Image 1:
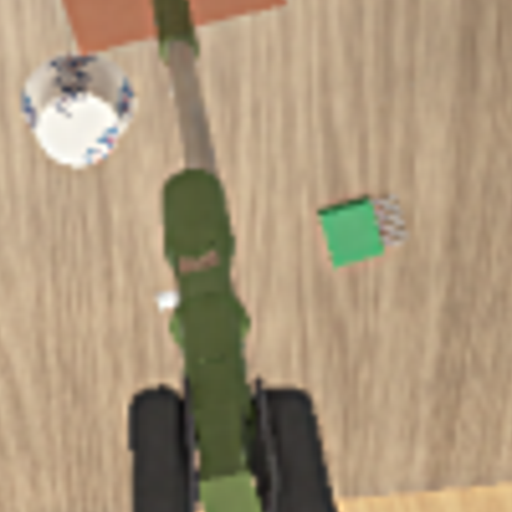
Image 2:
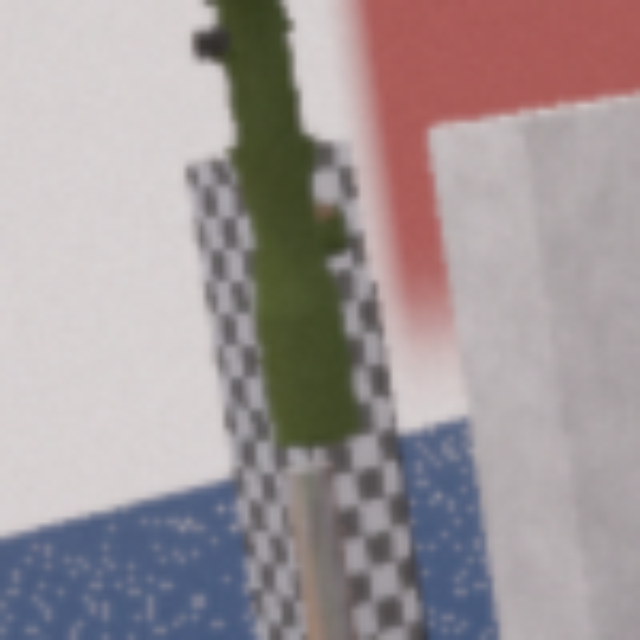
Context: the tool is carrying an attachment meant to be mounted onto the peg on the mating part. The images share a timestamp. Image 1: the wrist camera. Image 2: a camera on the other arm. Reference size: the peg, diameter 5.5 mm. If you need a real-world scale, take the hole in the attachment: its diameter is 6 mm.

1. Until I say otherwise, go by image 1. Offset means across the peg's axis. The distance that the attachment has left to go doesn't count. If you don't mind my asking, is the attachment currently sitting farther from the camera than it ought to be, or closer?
closer
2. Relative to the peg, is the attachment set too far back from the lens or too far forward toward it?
Too far forward toward the lens, 2.5 mm.
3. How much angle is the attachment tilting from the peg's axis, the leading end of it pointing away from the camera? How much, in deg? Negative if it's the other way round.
0
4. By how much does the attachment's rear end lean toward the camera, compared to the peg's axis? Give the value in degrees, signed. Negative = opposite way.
0
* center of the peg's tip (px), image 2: [306, 466]
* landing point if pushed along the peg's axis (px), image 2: [321, 460]
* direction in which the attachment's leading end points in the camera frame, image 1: [0.00, -0.65, 0.76]
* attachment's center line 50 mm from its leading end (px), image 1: [220, 408]
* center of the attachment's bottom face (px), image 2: [318, 439]
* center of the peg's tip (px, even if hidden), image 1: [207, 200]
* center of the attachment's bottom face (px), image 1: [193, 196]
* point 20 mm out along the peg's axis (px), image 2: [279, 287]
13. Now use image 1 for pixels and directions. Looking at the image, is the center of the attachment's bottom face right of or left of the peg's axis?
left
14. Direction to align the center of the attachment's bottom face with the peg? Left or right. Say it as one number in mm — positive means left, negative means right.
-2.1
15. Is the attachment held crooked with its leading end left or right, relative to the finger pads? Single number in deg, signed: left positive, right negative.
0
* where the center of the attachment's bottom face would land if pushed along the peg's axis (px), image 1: [191, 188]
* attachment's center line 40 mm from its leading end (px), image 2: [261, 82]
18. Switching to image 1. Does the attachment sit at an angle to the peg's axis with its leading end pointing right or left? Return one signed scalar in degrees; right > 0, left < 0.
1
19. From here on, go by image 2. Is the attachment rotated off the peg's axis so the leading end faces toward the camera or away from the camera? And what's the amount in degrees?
toward, 1 deg
